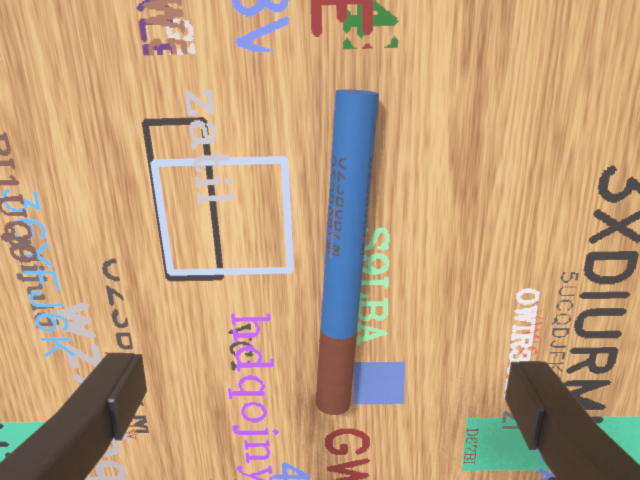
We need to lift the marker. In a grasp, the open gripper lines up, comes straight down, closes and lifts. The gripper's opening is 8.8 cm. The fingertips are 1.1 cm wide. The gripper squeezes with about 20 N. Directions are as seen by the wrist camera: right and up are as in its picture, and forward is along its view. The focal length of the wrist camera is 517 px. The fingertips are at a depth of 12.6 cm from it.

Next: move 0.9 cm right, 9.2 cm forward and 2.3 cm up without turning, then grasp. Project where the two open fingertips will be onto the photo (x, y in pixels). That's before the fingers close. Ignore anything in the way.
(239, 263) and (448, 266)

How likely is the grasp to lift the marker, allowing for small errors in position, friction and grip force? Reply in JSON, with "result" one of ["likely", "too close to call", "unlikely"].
{"result": "likely"}
